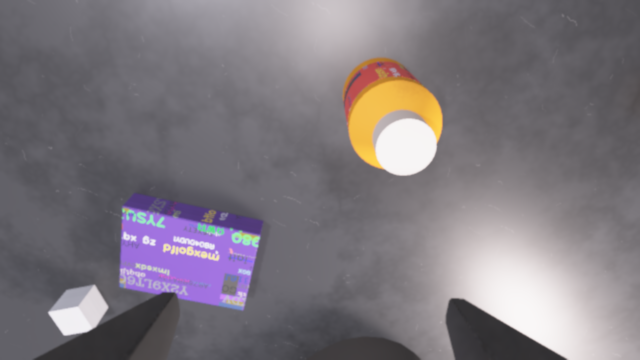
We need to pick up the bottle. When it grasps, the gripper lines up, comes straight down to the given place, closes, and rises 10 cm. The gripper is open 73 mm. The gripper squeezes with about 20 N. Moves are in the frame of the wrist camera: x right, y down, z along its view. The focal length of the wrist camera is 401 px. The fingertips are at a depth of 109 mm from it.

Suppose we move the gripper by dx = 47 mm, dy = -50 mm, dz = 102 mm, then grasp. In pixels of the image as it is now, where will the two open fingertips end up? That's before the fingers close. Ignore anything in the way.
[335, 148] and [474, 151]

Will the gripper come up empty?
No.

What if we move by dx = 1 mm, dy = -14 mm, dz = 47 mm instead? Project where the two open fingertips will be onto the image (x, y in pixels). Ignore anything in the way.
[222, 230] and [410, 235]
